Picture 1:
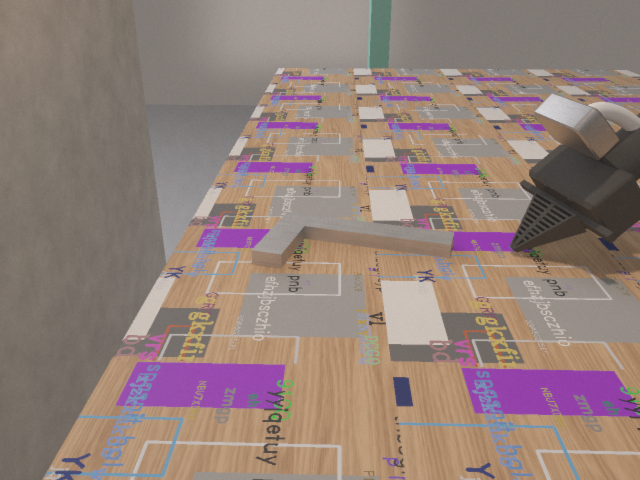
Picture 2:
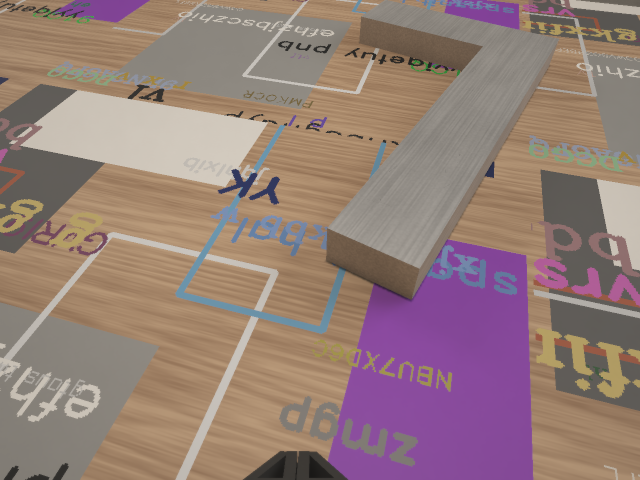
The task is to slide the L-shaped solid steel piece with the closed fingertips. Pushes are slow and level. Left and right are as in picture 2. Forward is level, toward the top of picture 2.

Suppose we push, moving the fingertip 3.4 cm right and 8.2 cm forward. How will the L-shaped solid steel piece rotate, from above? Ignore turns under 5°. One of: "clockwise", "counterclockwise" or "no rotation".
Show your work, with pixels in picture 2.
The push goes from [298, 462] to [413, 192].
In picture 2, it goes mostly up.
The center of mass is at [454, 94].
The push's line passes through the center of mass.
Pushing up, through the center of mass, slides it with almost no turn.
Answer: no rotation
